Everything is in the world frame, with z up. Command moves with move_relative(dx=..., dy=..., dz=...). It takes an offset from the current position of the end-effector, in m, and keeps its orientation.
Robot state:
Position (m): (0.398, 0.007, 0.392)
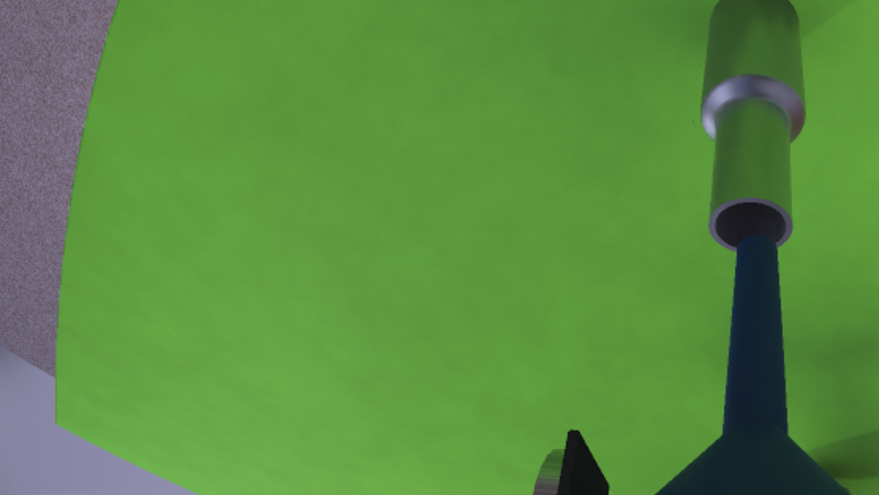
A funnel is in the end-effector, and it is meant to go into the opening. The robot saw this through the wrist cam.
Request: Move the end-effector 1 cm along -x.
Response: move_relative(dx=-0.010, dy=0.000, dz=0.000)
